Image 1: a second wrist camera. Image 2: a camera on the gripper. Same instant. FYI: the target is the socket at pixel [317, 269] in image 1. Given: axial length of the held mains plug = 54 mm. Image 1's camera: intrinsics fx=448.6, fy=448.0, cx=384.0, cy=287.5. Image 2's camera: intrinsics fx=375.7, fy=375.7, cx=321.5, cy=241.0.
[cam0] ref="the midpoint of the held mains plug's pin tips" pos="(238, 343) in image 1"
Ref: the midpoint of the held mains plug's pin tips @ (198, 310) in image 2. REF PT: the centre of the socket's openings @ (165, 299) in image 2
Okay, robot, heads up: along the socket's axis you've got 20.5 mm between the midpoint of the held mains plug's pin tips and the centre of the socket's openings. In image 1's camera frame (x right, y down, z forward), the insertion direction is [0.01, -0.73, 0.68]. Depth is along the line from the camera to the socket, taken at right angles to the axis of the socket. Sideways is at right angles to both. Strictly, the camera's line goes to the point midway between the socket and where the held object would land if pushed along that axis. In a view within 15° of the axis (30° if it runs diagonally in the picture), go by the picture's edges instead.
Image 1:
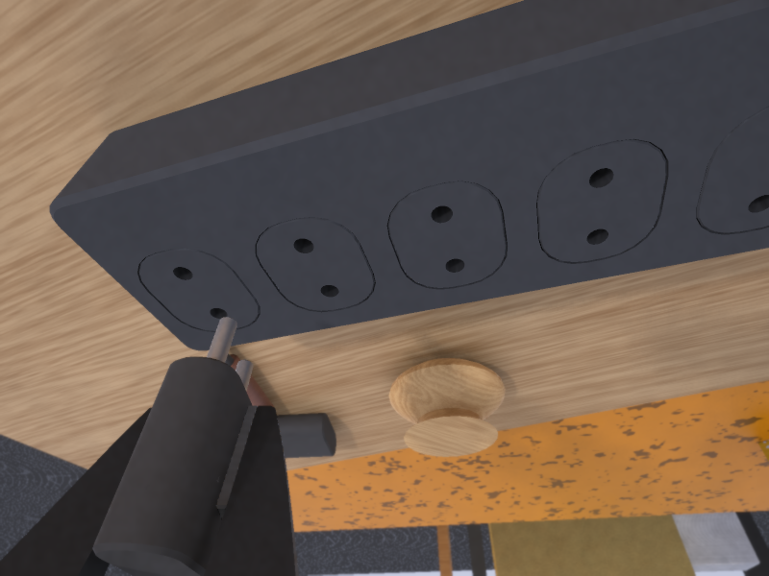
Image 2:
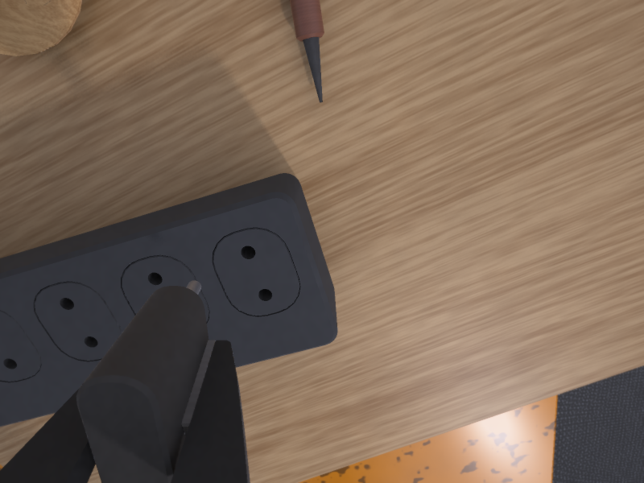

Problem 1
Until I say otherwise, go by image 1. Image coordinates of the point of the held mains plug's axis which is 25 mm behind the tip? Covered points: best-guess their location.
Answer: (210, 431)
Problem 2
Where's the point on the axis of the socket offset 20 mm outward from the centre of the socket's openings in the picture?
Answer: (309, 324)
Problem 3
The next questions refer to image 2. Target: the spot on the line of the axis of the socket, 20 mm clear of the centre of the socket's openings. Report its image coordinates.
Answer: (143, 329)
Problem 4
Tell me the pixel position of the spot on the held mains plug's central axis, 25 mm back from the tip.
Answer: (174, 359)
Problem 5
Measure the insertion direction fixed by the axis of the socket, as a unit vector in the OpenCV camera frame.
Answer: [-0.01, -0.37, 0.93]
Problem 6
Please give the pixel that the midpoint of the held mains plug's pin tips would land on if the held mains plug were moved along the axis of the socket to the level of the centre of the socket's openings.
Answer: (214, 282)
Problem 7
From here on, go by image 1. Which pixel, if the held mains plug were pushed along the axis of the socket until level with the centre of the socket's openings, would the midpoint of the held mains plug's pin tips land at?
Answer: (253, 287)
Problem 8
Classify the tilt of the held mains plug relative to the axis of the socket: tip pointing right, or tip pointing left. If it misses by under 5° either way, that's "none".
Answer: none
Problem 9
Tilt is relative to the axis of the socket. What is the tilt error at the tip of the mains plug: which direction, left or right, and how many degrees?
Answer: Right, 1.5°
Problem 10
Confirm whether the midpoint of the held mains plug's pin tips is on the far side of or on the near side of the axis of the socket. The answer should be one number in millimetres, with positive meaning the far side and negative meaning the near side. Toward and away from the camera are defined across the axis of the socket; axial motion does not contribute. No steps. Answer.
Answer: 13.3
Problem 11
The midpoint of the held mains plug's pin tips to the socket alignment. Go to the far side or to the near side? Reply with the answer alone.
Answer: Near side
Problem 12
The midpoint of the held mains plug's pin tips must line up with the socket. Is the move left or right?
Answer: Right
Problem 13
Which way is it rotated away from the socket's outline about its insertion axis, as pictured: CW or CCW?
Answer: CW
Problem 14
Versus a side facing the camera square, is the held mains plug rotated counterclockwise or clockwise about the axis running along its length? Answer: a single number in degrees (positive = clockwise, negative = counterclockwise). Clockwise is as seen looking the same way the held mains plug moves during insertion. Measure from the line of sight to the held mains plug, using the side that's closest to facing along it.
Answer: -23.0
